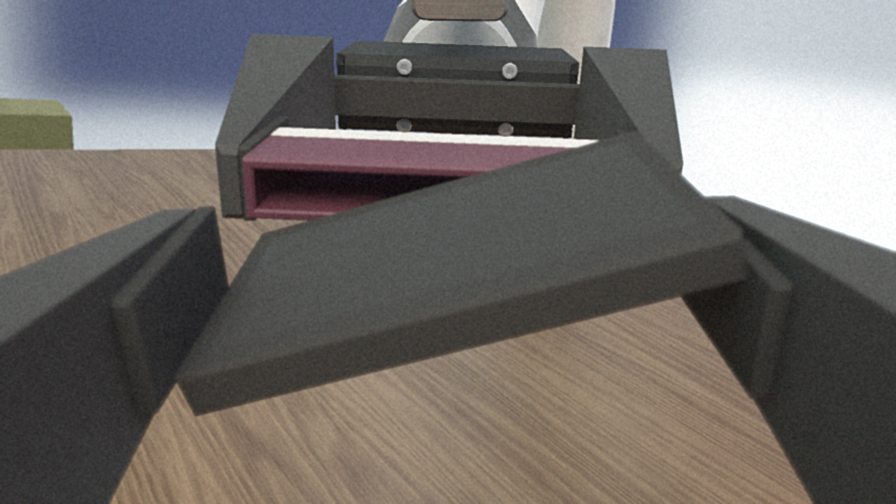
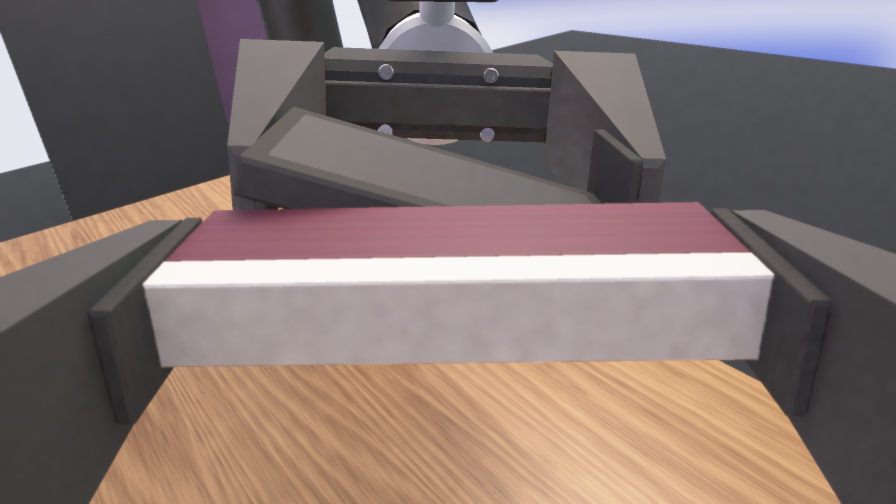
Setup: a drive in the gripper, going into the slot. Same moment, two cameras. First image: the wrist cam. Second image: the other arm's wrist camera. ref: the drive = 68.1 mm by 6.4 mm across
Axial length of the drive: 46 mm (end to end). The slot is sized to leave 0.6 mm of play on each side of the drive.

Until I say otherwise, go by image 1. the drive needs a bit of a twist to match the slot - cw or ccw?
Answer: cw

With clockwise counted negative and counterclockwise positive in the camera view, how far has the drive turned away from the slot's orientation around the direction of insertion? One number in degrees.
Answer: +18°

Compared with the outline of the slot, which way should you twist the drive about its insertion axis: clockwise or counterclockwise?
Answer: Twist it clockwise.

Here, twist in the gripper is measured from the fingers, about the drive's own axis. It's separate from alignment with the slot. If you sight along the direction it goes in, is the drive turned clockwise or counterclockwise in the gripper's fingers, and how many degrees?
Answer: Counterclockwise, 15 degrees

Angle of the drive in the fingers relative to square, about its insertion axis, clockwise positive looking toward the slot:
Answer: -15°

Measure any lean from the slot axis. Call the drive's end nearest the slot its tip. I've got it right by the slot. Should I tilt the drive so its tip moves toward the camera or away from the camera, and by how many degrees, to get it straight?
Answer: Tip away from the camera, 2°

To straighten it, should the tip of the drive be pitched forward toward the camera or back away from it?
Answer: The tip should be pitched back away from the camera.

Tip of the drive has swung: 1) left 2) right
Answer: 1

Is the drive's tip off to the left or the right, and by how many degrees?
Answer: The left, 2°

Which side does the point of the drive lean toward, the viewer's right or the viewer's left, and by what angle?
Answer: The viewer's left, 2°
